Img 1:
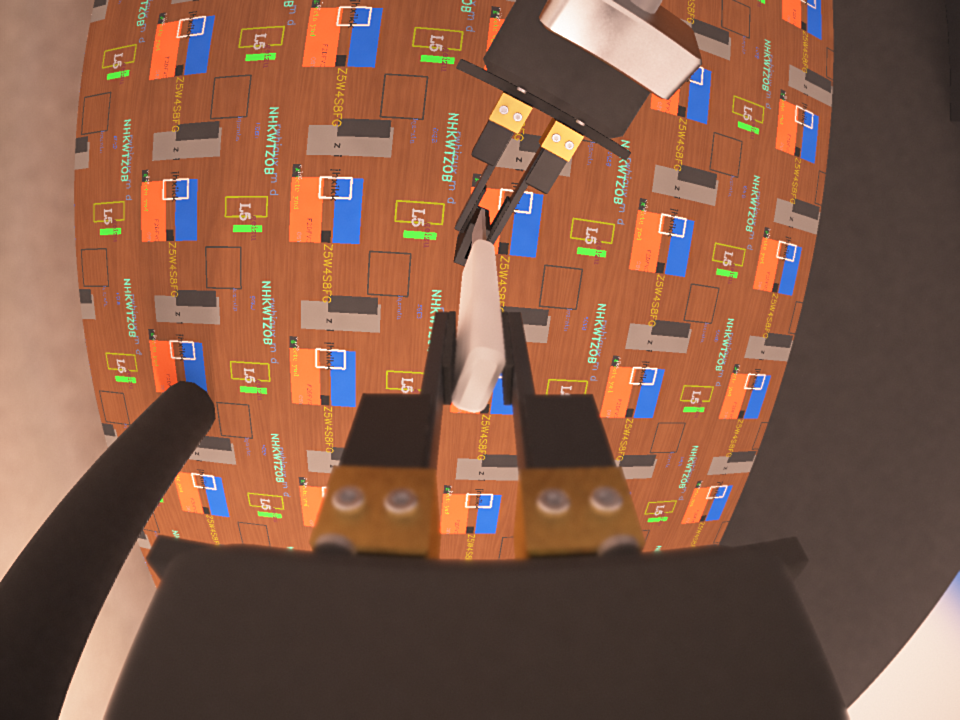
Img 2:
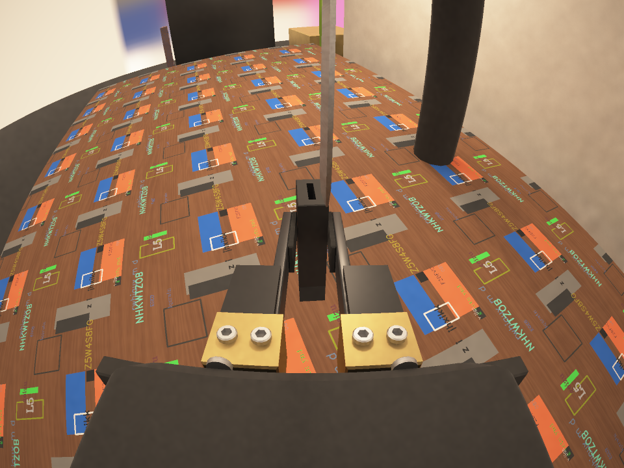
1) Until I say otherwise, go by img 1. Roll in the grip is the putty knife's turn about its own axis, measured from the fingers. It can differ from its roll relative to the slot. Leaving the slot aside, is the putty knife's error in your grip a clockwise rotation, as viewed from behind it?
Yes
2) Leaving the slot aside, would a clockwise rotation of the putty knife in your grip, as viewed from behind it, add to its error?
Yes
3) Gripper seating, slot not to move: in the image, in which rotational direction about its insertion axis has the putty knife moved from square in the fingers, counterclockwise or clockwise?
Clockwise
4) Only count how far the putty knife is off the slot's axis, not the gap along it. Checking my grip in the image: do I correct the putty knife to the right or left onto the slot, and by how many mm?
Left, 3 mm
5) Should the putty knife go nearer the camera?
No
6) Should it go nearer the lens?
No
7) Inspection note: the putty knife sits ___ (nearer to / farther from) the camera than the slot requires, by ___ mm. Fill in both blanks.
Nearer to, 18 mm
